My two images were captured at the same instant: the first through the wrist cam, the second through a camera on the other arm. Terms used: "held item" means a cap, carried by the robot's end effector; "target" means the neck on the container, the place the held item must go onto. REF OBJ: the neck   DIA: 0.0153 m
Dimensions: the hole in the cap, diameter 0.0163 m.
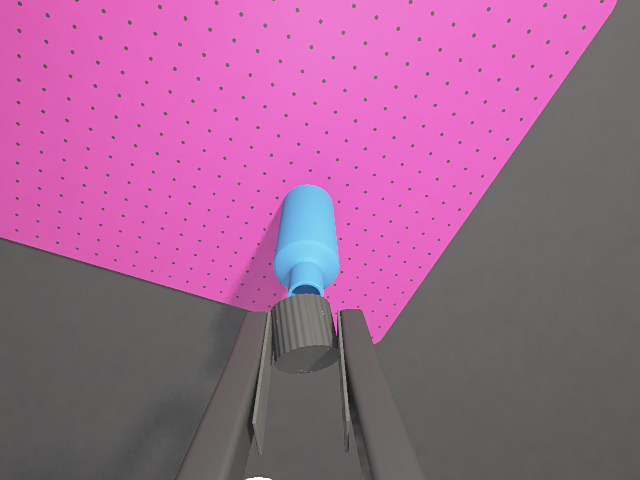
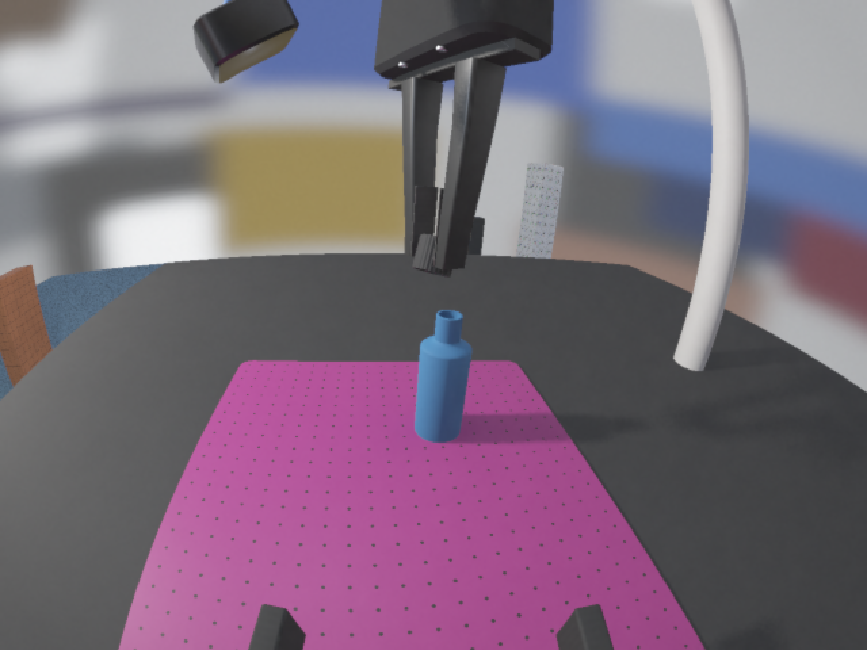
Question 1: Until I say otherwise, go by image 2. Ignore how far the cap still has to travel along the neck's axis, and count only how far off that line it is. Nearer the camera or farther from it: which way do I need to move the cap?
Farther from it.
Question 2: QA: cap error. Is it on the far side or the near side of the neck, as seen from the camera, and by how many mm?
Near side, 10.1 mm
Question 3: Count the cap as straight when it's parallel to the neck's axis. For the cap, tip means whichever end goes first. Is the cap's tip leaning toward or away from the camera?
It's leaning toward the camera.
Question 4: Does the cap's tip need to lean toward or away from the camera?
It needs to lean away from the camera.
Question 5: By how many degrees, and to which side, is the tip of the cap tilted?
9.3° to the left
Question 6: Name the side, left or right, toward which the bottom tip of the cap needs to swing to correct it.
right
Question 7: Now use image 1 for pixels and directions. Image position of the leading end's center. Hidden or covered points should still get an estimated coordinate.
[300, 310]
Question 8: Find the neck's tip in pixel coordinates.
[305, 296]
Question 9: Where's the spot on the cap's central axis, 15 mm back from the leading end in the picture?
[306, 351]
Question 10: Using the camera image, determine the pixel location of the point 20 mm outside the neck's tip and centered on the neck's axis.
[305, 330]
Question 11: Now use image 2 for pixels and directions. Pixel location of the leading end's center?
[431, 272]
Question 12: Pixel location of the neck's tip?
[449, 314]
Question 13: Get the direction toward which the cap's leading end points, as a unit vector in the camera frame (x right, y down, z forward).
[-0.25, 0.96, 0.10]
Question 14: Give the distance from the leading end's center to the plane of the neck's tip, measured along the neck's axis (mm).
26.3 mm
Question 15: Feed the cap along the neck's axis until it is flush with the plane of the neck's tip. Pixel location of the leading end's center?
[427, 319]
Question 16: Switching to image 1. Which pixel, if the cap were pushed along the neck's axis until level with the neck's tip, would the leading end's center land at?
[301, 265]
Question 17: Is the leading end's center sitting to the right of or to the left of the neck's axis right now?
Left
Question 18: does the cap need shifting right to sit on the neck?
yes
